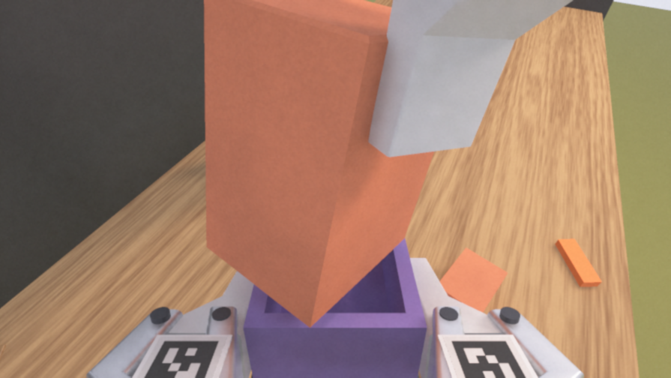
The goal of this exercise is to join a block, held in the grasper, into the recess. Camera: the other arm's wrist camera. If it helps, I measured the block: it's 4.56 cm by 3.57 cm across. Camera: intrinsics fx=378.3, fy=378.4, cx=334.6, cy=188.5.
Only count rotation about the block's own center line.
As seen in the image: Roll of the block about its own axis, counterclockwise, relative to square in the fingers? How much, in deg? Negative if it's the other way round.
26.0

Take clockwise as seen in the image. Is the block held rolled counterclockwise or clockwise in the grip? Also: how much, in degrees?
Counterclockwise, 26.0°

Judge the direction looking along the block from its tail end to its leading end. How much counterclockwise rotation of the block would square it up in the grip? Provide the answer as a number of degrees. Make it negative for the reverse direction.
-26.0

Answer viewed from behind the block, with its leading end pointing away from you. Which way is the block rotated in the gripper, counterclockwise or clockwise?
Counterclockwise
